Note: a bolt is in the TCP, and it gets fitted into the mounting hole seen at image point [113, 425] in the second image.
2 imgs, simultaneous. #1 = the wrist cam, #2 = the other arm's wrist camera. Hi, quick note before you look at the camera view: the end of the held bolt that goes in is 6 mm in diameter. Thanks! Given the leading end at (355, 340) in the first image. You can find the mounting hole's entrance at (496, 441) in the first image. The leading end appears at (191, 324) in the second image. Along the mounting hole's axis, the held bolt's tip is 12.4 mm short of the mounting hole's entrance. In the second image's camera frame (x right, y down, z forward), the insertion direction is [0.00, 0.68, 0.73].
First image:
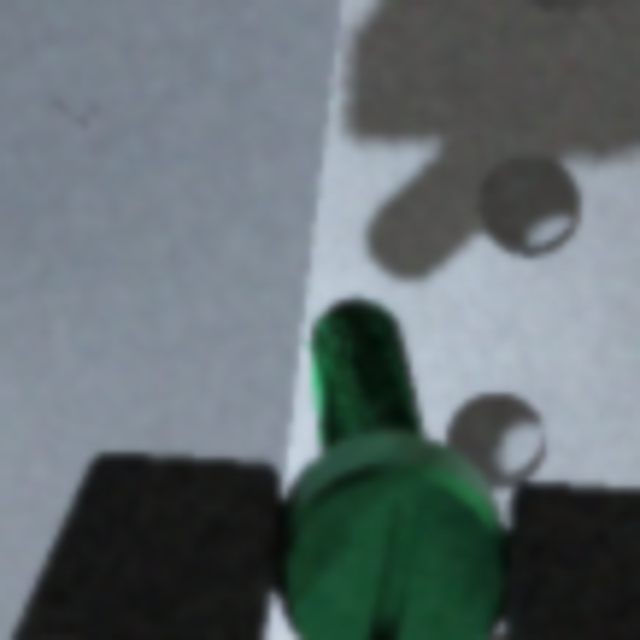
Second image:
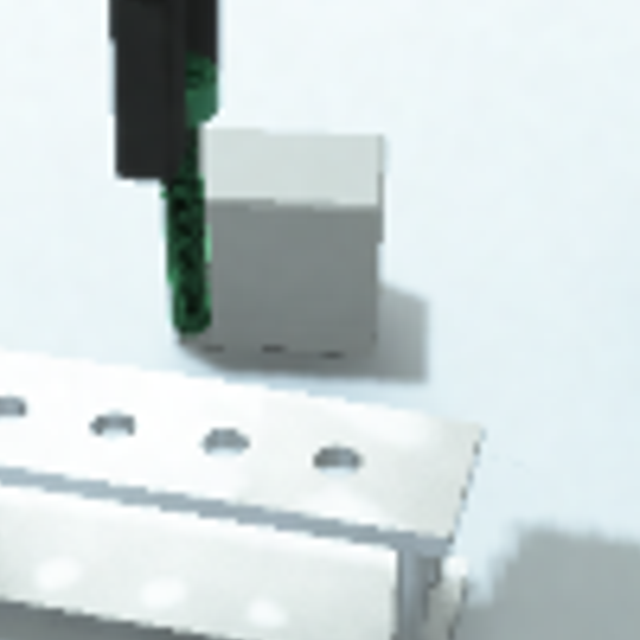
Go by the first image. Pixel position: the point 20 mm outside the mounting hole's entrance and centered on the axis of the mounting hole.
(501, 533)

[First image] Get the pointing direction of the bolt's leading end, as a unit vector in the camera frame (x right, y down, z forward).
[-0.04, -0.42, 0.91]

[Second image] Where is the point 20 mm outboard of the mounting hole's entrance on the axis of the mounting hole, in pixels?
(107, 311)

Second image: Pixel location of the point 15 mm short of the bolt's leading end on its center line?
(185, 241)

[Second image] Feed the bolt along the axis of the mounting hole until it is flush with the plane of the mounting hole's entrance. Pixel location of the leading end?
(192, 393)

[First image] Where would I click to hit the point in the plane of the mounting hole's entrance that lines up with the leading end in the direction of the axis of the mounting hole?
(362, 295)

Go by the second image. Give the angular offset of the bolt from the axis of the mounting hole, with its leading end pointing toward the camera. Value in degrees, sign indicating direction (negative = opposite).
-4

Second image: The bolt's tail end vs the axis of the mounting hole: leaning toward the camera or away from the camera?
Toward

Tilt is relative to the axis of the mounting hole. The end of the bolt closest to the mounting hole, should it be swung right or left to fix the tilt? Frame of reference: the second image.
It should be swung left.

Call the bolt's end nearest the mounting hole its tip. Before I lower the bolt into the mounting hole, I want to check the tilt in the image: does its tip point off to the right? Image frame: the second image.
Yes

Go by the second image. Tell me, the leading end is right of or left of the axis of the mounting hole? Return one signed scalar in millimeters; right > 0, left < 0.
11.7

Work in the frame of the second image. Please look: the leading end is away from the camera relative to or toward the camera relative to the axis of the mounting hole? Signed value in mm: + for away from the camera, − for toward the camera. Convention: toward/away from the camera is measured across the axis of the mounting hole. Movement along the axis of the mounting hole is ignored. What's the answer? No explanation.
7.0

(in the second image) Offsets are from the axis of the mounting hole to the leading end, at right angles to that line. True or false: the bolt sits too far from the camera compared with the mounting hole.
True
